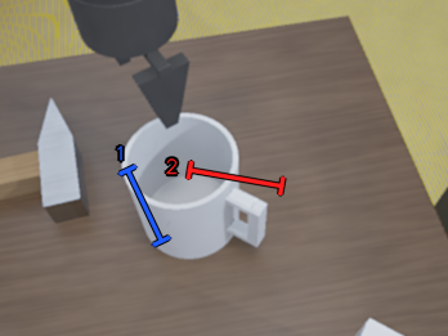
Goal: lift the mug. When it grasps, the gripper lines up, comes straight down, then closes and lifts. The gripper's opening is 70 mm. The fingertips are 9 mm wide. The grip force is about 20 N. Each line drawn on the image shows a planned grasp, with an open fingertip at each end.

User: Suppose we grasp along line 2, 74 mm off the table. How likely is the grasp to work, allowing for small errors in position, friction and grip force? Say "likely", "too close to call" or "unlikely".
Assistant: likely
